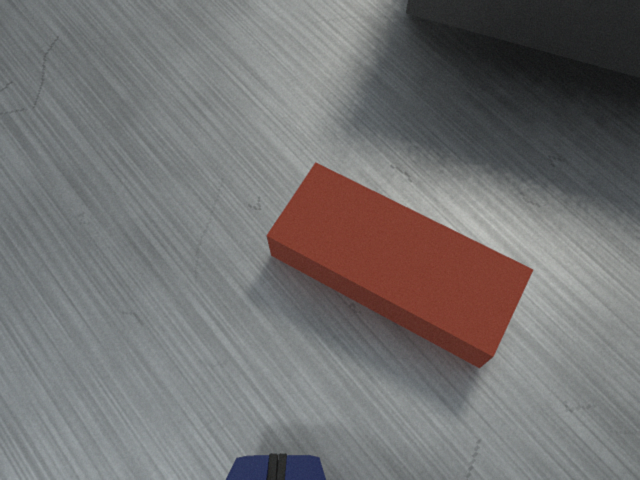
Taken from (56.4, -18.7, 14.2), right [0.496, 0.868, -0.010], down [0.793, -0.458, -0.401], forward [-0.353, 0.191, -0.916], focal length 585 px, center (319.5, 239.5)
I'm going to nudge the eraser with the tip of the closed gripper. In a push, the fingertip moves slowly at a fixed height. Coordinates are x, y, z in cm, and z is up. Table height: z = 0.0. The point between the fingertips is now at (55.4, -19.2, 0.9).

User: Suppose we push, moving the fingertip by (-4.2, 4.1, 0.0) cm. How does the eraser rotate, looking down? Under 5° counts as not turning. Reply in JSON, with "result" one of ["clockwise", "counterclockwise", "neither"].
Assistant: {"result": "clockwise"}

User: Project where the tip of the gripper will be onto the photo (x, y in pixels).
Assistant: (343, 225)

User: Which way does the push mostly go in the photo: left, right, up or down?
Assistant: up

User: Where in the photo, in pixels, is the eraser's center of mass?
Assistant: (395, 262)

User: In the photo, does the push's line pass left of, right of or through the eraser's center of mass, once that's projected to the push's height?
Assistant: Left of it
